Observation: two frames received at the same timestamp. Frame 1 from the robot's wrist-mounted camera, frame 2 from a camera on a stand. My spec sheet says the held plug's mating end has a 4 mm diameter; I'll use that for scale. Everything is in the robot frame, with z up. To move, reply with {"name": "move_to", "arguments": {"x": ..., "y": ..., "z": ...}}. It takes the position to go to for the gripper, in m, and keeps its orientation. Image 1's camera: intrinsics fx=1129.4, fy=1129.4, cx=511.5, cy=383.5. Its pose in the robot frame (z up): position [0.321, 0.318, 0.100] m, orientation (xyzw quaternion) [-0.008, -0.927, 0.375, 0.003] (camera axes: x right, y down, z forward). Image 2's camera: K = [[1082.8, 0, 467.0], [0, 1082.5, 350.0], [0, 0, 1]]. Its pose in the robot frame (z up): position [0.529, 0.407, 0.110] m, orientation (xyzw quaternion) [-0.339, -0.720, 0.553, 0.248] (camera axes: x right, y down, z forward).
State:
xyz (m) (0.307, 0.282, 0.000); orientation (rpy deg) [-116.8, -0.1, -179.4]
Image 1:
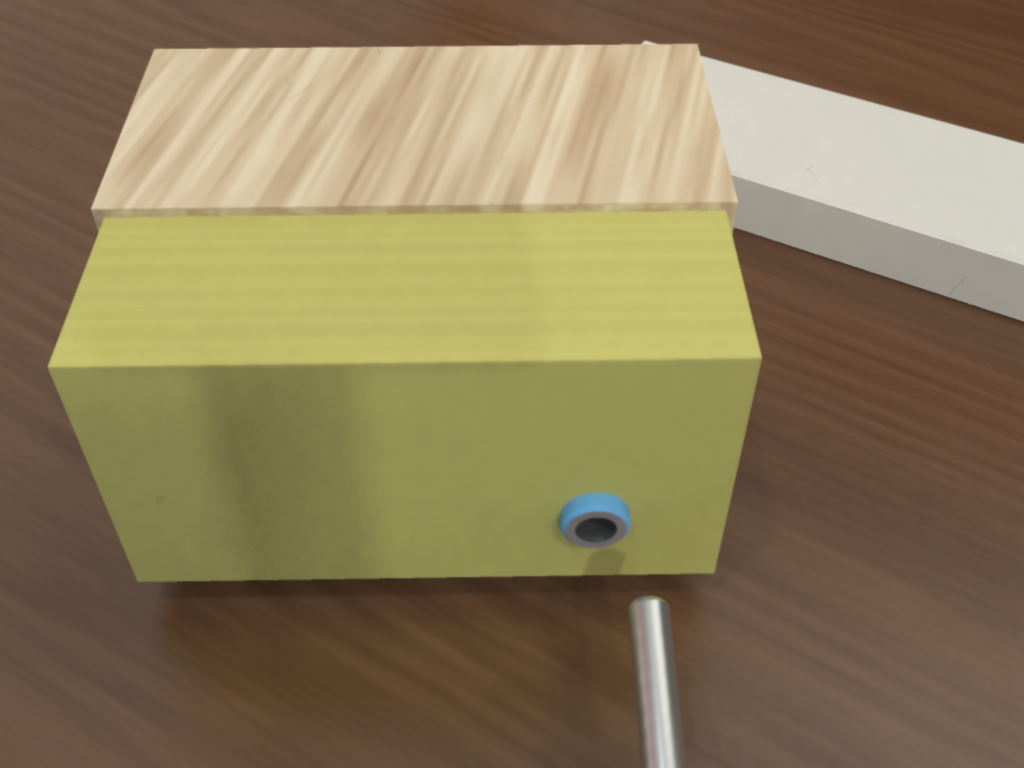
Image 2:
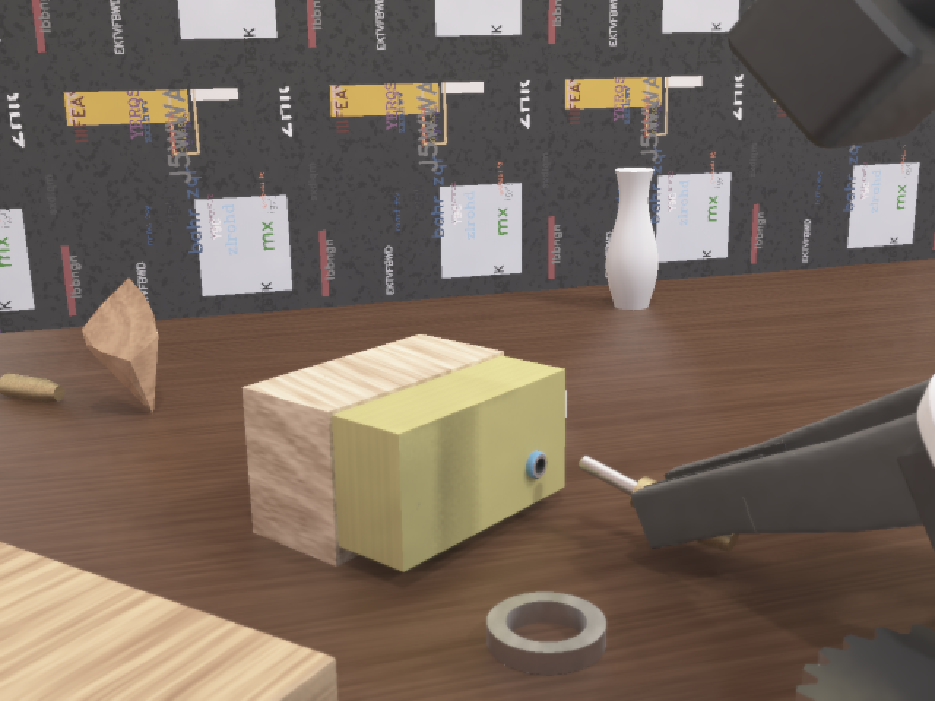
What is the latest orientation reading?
[-116.8, -0.1, -179.4]
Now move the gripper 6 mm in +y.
{"name": "move_to", "arguments": {"x": 0.307, "y": 0.288, "z": 0.000}}
